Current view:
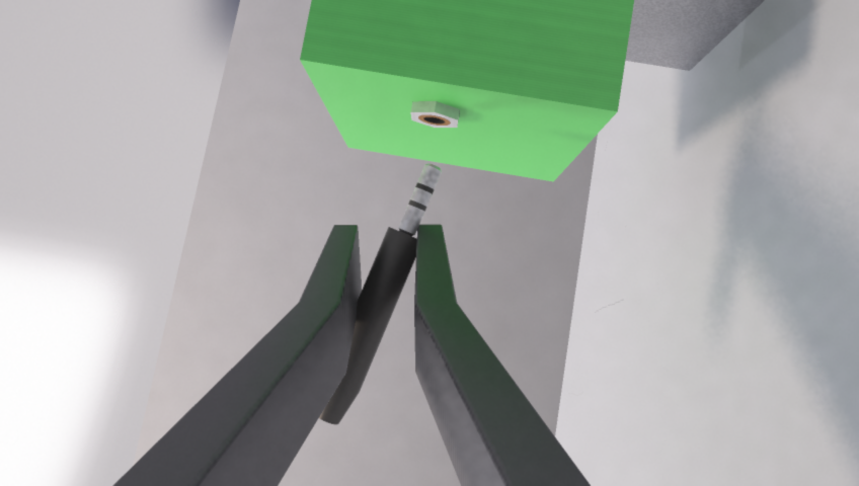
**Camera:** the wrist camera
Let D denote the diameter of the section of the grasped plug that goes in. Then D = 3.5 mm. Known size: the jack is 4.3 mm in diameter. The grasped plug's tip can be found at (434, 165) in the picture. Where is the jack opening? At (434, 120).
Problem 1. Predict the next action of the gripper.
Tilt the grasped plug's rear end 13° right and 5° closer to the camera, pivoting on its tip. Move the grasped plug 1 mm left. Then push it straight in.
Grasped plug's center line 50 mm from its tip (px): (331, 409)
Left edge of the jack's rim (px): (423, 118)
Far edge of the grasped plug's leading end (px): (434, 166)
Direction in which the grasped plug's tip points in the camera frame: [0.39, -0.92, 0.01]

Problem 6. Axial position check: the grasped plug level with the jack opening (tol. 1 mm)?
No
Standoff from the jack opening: 9 mm
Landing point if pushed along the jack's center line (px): (442, 121)
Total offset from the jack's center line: 2 mm
